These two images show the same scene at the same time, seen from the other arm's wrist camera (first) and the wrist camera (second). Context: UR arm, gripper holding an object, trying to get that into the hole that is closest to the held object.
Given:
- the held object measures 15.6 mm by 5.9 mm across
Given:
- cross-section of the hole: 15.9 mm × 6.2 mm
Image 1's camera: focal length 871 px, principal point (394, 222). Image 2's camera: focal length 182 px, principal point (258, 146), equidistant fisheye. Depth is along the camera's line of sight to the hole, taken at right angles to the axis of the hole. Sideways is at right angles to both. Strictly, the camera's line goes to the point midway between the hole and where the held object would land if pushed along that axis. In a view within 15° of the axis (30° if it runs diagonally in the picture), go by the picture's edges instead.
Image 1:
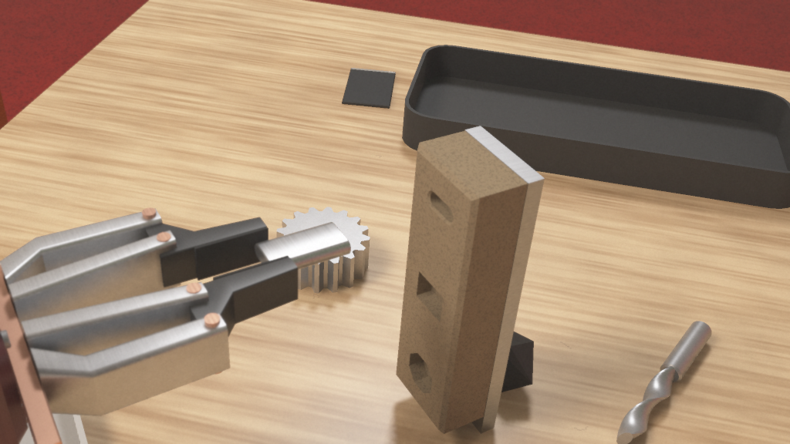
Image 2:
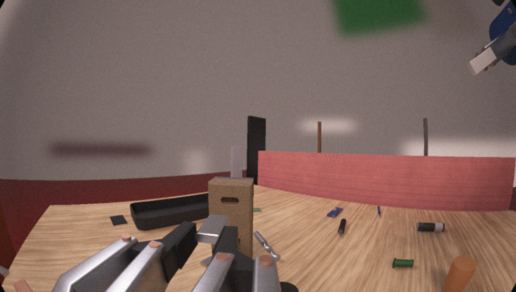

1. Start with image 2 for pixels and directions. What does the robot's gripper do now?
It's lined up and straight, so push it straight in.
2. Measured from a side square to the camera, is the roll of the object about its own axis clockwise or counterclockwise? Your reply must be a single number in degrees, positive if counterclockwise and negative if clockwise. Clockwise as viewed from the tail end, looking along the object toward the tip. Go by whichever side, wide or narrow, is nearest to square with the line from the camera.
28.9
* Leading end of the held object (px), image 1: (340, 237)
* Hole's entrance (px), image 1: (440, 207)
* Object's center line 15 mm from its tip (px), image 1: (301, 249)
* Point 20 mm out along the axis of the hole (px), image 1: (393, 221)
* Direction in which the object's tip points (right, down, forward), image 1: [0.86, -0.26, 0.44]
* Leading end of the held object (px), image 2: (219, 218)
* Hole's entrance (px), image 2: (229, 201)
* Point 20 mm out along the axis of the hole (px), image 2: (225, 208)
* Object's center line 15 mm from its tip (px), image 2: (214, 228)
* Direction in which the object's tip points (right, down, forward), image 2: [0.02, 0.00, 1.00]
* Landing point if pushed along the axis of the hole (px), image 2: (229, 201)
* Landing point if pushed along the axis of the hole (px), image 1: (440, 207)
